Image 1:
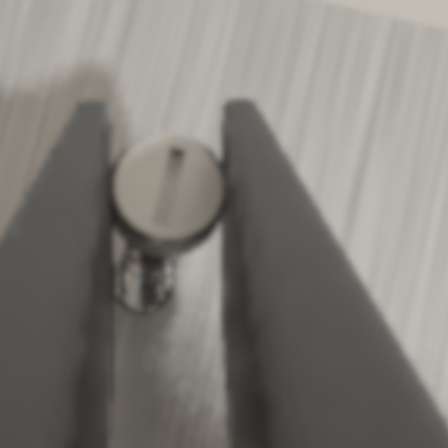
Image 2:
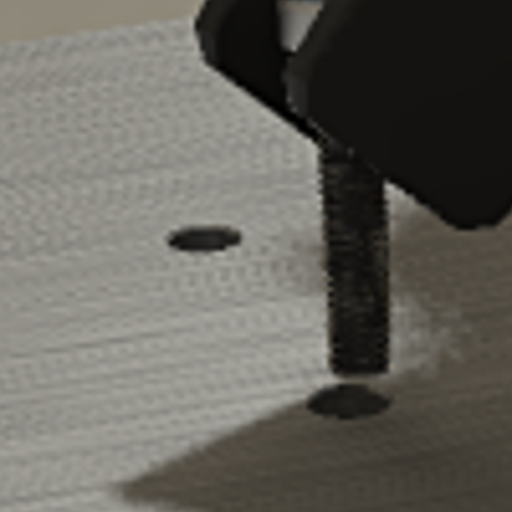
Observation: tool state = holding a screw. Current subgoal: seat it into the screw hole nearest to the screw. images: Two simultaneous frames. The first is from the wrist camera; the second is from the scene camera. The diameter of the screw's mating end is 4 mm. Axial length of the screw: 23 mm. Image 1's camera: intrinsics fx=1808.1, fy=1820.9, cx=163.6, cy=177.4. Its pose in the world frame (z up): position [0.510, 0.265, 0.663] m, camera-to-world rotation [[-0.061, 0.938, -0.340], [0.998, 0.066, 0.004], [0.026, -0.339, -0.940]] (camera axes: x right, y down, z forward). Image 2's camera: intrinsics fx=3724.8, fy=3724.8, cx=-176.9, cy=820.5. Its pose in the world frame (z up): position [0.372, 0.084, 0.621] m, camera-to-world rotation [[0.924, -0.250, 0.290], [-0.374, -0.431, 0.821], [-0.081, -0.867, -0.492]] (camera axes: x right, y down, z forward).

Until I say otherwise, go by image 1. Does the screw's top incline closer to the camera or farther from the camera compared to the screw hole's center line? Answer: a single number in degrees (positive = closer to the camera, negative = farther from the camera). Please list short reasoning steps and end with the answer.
Bottom at (141, 286)
20 mm back along its center line: (165, 199)
If it were straight, that would be at (146, 197)
The difference has a component of 1.0 px closer to the camera
At about 14.88 px/mm, that's 1.0 / 14.88 = 0.1 mm
Its top leans asin(0.1 / 20) = 0° that way
Final answer: 0
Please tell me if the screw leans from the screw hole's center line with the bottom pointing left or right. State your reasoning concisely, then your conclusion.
Bottom at (141, 286)
20 mm back along its center line: (165, 199)
If it were straight, that would be at (146, 197)
The difference has a component of 19.4 px right
At about 15.65 px/mm, that's 19.4 / 15.65 = 1.2 mm
Its top leans asin(1.2 / 20) = 3° that way, so its bottom points left
Final answer: left
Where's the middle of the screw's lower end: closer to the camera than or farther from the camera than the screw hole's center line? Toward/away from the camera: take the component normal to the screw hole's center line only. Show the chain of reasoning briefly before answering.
Image 1: bottom at (141, 286), screw hole at (141, 283)
Image 2: bottom at (360, 368), screw hole at (349, 401)
Let g be the gap along the axis, d the offset away from image 1's camera, and s the offset to the right in image 1
s ≈ 0.0 mm
In image 1 it looks -0.2 mm out along the axis: 0.28 g + 0.96 d = -0.2
In image 2 it looks 1.9 mm out along the axis: 0.92 g - 0.2 d + 0.35 s = 1.9
Solving: g = 1.9 mm, d = -0.8 mm
Final answer: closer
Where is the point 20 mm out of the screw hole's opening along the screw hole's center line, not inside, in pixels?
(145, 195)
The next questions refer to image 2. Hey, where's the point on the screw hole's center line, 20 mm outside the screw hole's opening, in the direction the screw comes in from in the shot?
(345, 73)
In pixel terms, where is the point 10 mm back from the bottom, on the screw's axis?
(353, 204)
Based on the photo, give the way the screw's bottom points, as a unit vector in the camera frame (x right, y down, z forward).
[0.10, 0.89, 0.44]
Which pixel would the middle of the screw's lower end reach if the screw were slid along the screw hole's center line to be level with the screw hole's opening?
(360, 398)
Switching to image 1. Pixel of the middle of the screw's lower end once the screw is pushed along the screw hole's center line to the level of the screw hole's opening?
(141, 293)
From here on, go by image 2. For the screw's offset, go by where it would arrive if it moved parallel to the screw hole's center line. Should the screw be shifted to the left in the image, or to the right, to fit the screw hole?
It should be shifted to the left.
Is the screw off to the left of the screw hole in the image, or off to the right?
It's off to the right.
